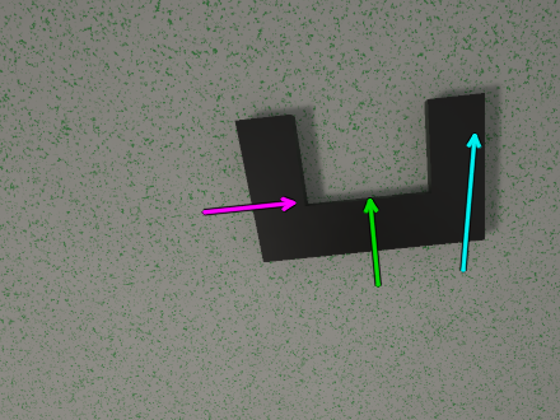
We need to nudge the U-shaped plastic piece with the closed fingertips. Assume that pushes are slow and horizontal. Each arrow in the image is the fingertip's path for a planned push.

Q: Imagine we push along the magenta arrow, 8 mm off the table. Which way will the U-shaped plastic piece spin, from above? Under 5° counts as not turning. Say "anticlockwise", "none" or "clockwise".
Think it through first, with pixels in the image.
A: The push goes from (204, 212) to (293, 202).
In the image, it goes mostly right.
The center of mass is at (367, 196).
The push's line passes through the center of mass.
Pushing right, through the center of mass, slides it with almost no turn.
Answer: none
